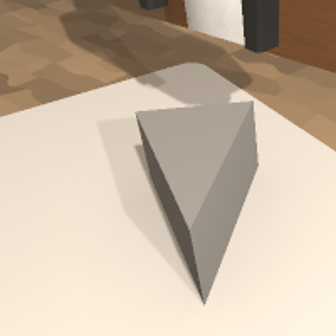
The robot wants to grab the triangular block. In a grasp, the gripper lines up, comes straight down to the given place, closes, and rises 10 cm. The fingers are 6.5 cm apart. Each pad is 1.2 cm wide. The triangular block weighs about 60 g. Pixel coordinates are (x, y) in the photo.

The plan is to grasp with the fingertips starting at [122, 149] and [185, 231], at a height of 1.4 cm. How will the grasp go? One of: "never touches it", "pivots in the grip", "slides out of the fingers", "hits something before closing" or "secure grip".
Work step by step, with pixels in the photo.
Way in: a finger hits the triangular block at [201, 195].
Answer: hits something before closing
